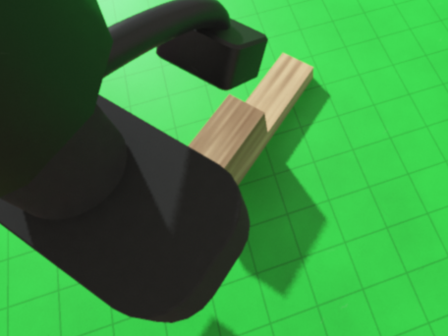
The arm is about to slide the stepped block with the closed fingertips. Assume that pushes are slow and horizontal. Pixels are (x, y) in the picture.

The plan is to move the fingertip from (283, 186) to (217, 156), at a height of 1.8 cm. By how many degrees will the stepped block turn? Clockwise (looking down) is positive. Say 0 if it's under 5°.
25
